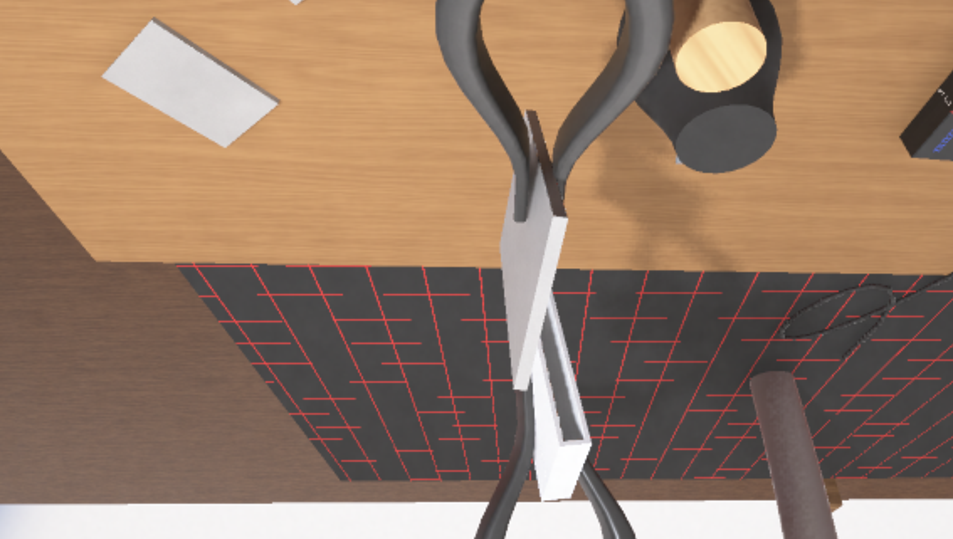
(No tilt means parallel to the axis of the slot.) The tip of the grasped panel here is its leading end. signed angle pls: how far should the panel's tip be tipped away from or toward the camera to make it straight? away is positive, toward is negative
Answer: +14.2°
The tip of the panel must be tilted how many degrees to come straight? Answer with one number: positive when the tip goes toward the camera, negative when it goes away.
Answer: -14.2°
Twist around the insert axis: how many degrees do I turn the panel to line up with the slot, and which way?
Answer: 6.9°, counterclockwise
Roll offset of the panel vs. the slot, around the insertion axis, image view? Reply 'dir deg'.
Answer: cw 6.9
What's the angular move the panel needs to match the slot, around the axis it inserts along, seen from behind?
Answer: 6.9 degrees counterclockwise
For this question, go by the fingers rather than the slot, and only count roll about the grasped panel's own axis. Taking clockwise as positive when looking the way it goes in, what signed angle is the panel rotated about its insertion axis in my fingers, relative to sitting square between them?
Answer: -6.1°
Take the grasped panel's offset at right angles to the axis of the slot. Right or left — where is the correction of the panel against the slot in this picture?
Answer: Right
